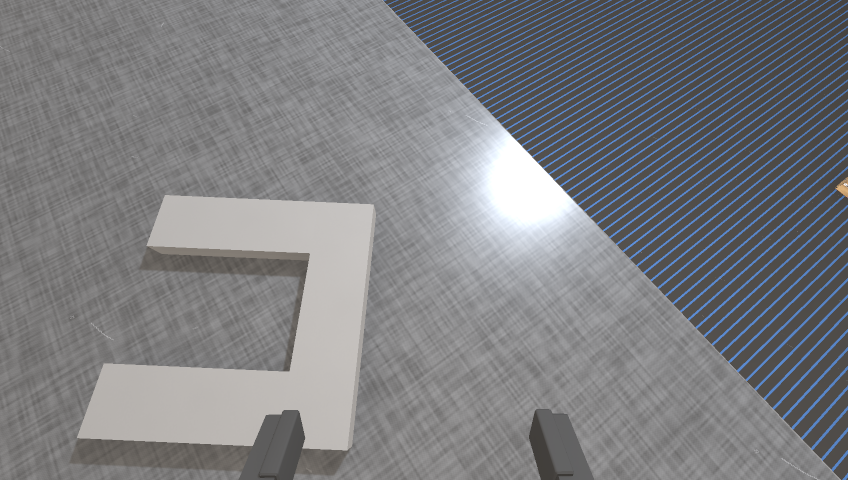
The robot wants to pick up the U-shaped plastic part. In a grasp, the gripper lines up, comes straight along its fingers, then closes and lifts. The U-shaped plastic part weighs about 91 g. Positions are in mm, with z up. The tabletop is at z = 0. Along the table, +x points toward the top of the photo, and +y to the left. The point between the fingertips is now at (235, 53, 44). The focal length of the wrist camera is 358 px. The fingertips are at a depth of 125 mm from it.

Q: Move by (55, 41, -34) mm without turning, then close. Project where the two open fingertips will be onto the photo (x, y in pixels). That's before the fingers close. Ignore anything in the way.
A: (253, 291) and (415, 291)

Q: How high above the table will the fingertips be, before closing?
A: 10 mm

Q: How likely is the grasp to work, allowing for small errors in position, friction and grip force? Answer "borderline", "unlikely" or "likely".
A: likely
